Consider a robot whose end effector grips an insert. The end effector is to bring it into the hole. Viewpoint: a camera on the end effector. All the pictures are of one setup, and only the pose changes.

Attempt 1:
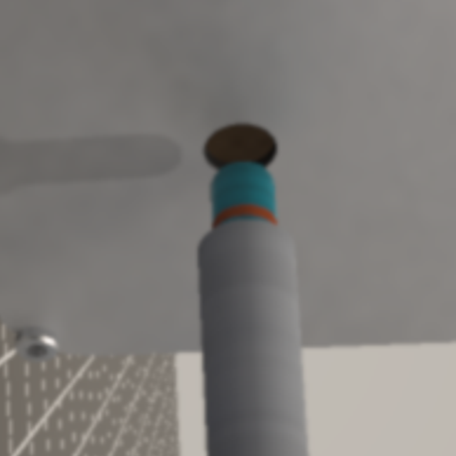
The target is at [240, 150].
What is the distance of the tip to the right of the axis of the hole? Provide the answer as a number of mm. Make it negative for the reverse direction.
0.0
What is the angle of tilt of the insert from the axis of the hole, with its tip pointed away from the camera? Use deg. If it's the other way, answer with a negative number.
0
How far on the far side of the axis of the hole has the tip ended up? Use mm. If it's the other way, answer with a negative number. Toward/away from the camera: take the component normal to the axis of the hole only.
0.0
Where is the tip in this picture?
[242, 183]
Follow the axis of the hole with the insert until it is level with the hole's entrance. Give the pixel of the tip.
[240, 150]

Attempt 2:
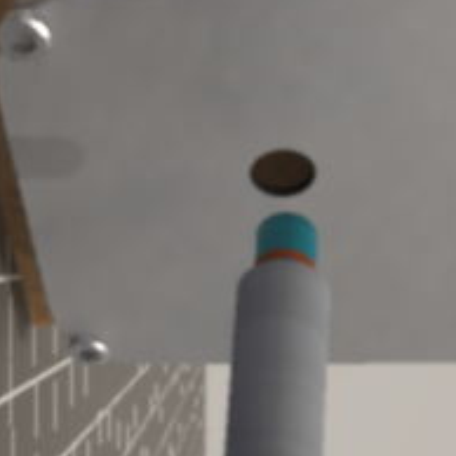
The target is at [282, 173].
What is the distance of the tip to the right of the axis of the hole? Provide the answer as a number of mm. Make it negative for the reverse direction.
0.3
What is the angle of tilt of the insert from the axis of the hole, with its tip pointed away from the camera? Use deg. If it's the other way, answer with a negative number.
5
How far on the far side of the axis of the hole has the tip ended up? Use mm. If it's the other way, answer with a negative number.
-4.0
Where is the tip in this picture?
[286, 233]
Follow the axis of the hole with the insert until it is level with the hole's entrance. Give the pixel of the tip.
[284, 151]

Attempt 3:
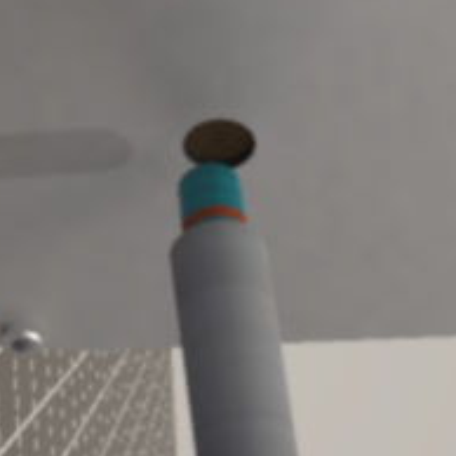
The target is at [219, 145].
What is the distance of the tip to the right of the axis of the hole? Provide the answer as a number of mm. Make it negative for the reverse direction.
-1.4
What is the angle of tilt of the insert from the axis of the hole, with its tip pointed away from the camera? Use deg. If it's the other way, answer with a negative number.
0
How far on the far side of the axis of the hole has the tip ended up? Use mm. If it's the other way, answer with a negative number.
-0.3
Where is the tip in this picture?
[208, 184]
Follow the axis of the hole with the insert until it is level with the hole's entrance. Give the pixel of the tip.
[207, 144]

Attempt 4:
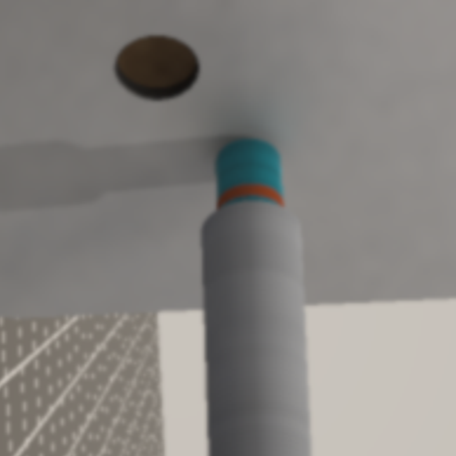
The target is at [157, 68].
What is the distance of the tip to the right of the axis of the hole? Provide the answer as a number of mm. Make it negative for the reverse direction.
9.6
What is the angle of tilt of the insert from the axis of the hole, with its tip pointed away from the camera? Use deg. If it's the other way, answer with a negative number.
-4
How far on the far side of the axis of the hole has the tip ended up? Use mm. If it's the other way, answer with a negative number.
13.6
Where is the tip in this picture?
[248, 159]
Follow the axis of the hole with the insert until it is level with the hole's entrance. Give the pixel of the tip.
[247, 156]

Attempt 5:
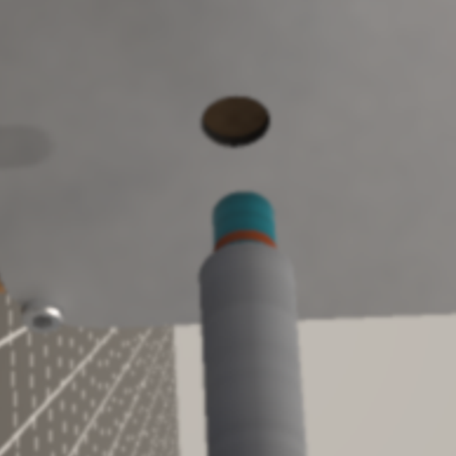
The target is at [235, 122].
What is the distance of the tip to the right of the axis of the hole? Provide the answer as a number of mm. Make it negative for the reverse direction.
0.3
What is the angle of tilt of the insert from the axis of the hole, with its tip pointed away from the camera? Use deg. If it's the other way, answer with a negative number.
3
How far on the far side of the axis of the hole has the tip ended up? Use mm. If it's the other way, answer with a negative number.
1.9
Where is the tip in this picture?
[242, 212]
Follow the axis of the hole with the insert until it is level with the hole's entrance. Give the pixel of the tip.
[238, 133]

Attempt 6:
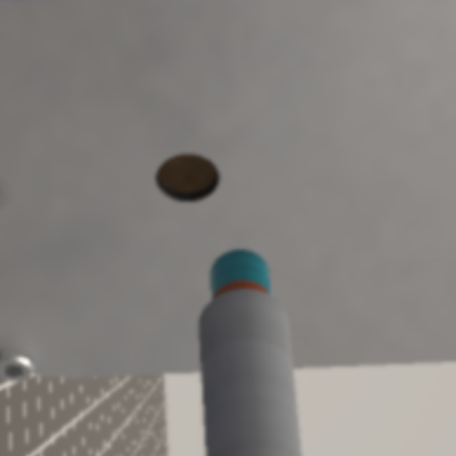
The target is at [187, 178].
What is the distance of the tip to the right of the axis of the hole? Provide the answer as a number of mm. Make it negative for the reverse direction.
6.4
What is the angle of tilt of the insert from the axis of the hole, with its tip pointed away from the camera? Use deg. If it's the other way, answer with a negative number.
8
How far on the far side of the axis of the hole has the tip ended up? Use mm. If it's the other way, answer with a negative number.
0.6
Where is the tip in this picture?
[239, 271]
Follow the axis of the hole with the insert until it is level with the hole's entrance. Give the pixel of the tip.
[233, 179]

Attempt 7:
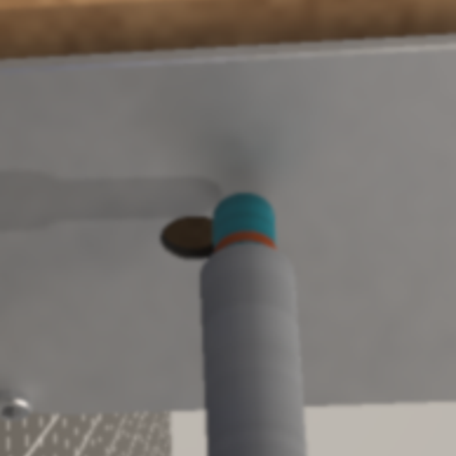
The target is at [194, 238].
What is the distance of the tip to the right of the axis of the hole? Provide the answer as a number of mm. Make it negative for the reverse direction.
6.2
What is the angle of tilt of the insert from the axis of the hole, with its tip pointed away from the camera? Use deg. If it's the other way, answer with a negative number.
5
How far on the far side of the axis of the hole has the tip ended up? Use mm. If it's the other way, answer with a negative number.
-8.0
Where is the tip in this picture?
[243, 214]
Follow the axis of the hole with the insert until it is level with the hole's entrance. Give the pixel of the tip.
[242, 194]
